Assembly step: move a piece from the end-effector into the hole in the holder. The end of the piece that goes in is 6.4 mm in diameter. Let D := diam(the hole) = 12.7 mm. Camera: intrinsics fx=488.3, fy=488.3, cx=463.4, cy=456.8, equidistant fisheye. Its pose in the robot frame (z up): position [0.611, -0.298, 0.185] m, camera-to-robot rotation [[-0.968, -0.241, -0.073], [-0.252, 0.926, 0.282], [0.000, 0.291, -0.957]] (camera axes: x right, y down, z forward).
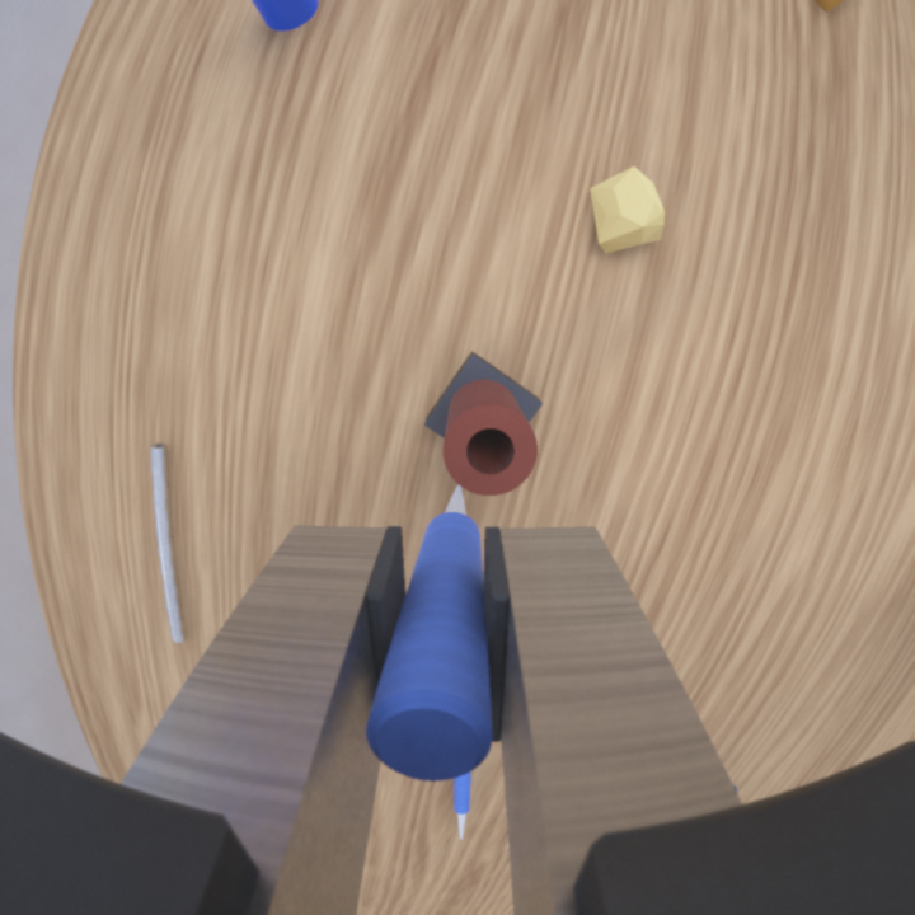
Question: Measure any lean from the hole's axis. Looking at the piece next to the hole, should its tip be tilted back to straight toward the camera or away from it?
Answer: Its tip should be tilted back toward the camera.
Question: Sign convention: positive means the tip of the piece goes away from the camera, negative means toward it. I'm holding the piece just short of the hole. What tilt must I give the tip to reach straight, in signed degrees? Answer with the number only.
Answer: -9
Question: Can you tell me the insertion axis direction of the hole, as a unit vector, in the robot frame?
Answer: [0.00, 0.00, -1.00]
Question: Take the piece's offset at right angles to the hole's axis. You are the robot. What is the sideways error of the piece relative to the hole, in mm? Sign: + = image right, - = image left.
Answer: -9 mm
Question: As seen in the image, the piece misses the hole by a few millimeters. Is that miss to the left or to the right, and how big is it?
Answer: To the left, 9 mm
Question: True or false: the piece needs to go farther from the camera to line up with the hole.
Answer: False
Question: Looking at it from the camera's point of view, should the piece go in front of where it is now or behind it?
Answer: front
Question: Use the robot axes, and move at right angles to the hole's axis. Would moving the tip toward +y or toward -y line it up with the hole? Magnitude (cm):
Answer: 1.2 cm -y
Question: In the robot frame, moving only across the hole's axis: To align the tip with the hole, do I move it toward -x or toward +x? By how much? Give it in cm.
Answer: 0.6 cm -x
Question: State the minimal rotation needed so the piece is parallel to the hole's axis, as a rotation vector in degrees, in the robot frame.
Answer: [-8, -3, 0]
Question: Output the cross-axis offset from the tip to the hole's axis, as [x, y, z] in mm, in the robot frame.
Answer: [-5.6, -11.7, 0.0]
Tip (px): (458, 487)
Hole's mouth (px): (490, 451)
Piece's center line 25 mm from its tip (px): (455, 510)
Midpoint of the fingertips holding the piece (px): (444, 598)
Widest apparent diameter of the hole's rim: 48 px
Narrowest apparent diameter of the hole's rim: 46 px
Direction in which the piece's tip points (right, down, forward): [0.01, -0.14, 0.99]
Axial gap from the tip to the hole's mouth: 0.0 cm
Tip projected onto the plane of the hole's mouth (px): (458, 487)
